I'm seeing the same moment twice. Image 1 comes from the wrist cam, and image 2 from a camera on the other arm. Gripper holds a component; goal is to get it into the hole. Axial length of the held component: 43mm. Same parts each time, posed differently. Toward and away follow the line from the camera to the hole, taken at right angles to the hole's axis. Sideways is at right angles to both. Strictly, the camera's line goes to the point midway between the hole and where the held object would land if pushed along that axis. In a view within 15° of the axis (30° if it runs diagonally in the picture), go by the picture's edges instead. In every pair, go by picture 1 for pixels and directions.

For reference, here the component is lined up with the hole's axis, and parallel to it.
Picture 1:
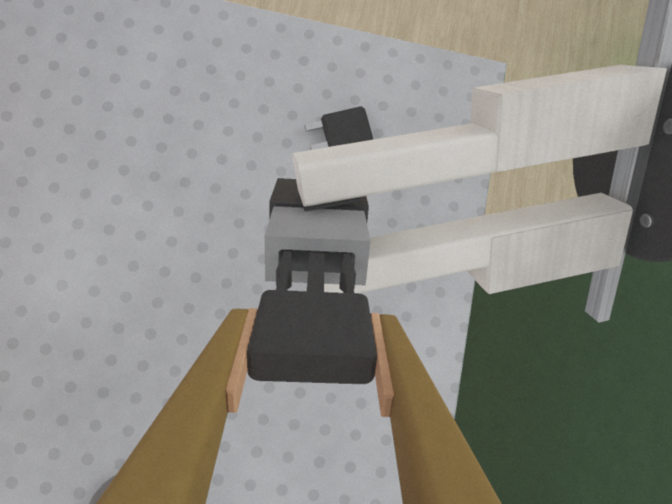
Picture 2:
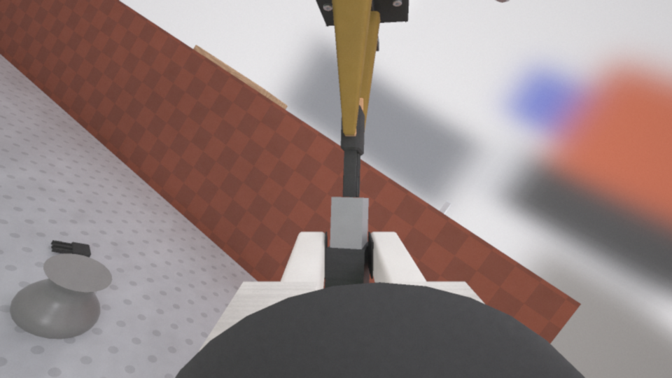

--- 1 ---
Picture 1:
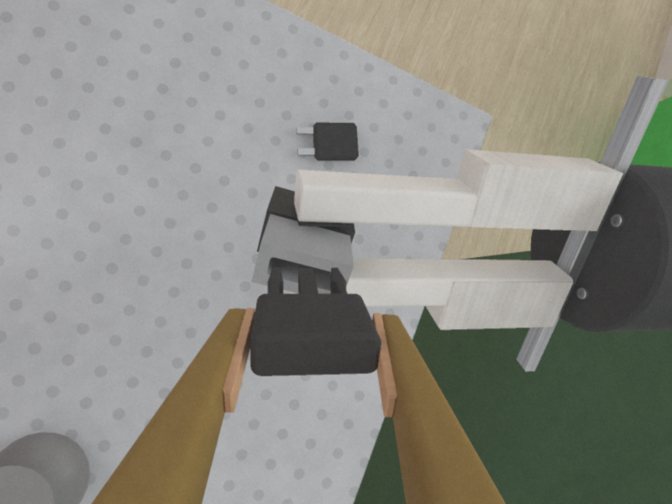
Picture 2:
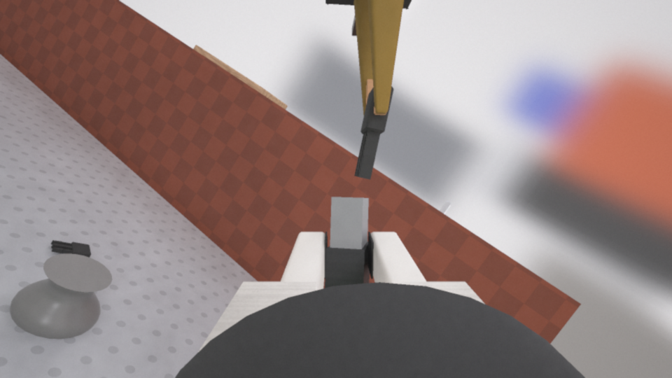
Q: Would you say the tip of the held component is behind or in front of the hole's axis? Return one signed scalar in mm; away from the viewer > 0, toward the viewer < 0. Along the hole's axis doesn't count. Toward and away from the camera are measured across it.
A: -4.8
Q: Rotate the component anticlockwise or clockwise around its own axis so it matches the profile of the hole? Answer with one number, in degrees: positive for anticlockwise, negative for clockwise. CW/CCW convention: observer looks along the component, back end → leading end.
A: -13.5
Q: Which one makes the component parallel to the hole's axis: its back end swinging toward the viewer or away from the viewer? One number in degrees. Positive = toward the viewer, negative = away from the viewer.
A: -10.2
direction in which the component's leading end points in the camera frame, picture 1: [-0.12, -0.29, 0.95]

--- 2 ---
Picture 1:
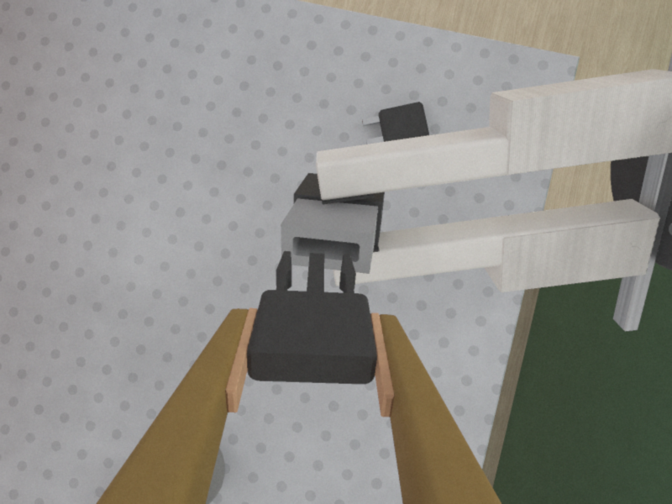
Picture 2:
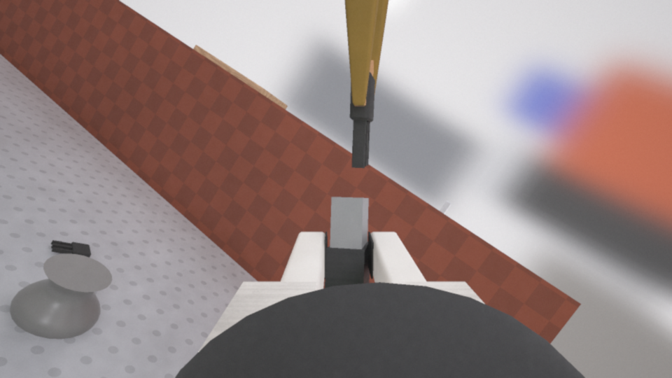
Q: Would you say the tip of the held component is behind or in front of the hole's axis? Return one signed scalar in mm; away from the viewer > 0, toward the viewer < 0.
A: -3.8
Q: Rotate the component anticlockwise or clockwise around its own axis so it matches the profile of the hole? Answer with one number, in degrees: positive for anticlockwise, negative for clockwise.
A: 0.9
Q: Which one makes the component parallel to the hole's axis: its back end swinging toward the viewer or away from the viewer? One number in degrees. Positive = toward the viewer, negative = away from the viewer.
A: -4.3
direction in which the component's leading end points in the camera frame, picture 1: [-0.02, -0.45, 0.89]

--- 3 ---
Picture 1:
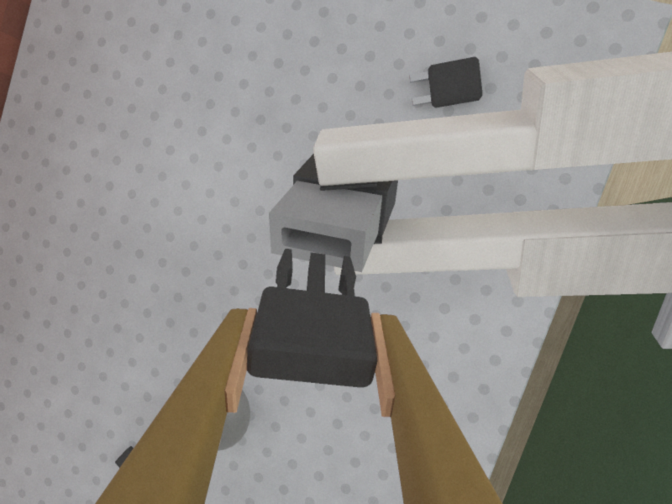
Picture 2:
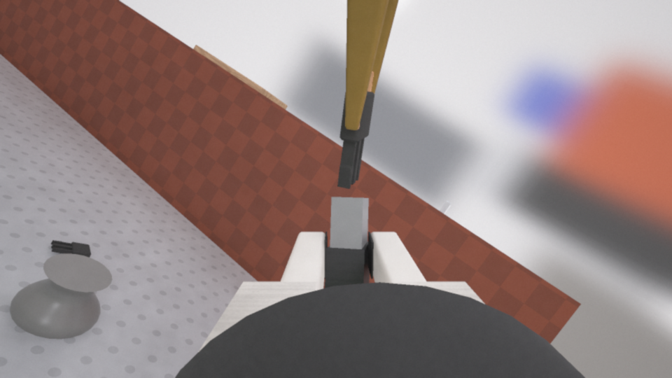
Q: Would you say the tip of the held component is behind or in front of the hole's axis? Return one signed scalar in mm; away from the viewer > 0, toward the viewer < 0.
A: 0.1
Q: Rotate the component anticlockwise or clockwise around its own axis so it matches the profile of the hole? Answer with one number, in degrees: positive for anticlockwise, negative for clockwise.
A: 5.1
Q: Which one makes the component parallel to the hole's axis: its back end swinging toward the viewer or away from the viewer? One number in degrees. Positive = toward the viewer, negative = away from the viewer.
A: -15.1
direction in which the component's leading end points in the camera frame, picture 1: [-0.02, -0.45, 0.89]

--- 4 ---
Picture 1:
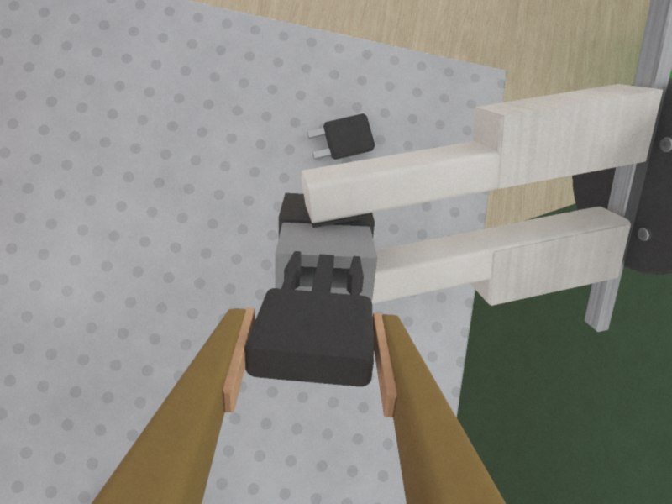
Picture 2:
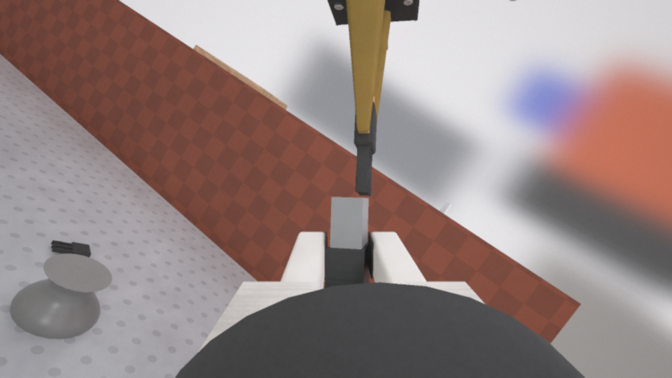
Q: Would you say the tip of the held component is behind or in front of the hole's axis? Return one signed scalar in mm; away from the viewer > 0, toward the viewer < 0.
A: -5.8
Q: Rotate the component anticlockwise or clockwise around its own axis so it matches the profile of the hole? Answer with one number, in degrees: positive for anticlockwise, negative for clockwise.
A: 0.0
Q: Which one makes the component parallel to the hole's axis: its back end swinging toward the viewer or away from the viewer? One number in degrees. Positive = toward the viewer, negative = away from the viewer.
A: -0.5
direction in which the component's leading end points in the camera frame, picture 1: [0.06, -0.44, 0.90]
